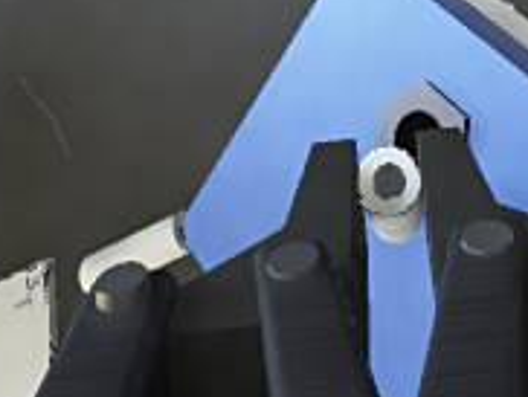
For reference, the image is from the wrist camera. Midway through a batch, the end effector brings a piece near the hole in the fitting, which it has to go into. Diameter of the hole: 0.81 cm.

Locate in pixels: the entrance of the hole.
(418,141)

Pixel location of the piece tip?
(396,212)

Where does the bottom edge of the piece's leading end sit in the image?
(396,243)

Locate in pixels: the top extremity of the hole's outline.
(417,110)

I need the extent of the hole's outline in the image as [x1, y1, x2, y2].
[393, 110, 443, 173]

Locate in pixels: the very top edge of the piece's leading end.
(396,183)

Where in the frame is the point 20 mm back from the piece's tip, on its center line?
(390,188)

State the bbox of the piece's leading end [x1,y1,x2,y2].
[370, 183, 422, 242]

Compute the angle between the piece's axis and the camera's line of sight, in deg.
7°

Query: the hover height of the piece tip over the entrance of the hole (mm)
4.2 mm

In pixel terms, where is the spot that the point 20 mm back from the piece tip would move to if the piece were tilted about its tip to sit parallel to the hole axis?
(308,218)

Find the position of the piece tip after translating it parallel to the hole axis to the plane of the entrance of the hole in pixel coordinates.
(412,211)

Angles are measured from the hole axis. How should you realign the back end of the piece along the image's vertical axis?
Tilt it down

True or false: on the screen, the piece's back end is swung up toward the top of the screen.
True

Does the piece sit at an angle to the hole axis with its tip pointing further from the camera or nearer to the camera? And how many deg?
Further, 29°
